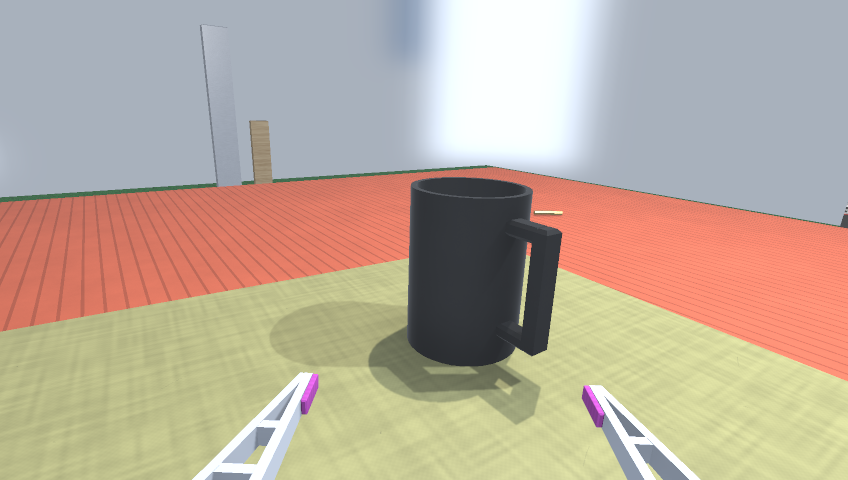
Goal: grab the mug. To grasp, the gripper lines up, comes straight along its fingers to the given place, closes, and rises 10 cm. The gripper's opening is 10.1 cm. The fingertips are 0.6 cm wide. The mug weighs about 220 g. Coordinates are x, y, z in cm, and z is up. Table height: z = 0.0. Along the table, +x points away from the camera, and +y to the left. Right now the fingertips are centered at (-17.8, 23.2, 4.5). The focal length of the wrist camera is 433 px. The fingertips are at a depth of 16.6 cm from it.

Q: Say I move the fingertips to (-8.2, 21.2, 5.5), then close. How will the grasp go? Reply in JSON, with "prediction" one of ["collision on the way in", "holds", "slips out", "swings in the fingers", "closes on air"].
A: {"prediction": "holds"}
